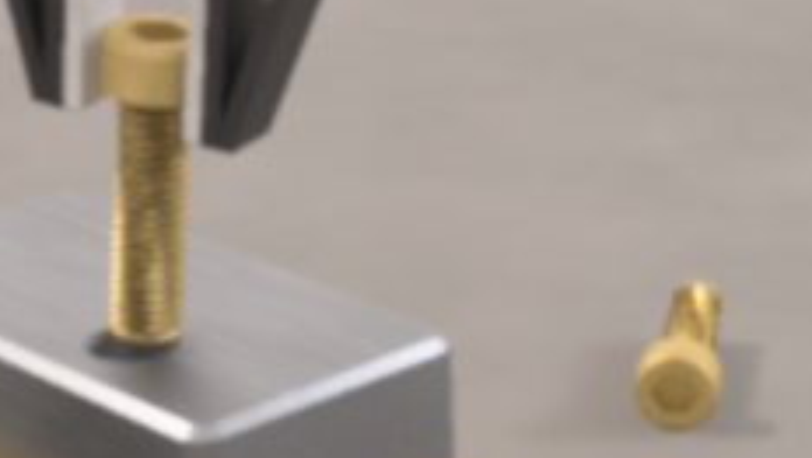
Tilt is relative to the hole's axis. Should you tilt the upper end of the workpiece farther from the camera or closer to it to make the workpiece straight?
farther
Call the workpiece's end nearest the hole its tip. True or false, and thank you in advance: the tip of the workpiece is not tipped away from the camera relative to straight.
False
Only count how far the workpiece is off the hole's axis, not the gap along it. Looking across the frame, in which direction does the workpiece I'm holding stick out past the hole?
To the right.
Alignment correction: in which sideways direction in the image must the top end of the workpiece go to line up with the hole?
Left
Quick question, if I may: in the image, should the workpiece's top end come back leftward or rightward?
It should come back 6.6° leftward.
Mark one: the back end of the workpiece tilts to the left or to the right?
right
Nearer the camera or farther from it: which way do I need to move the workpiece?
Nearer the camera.
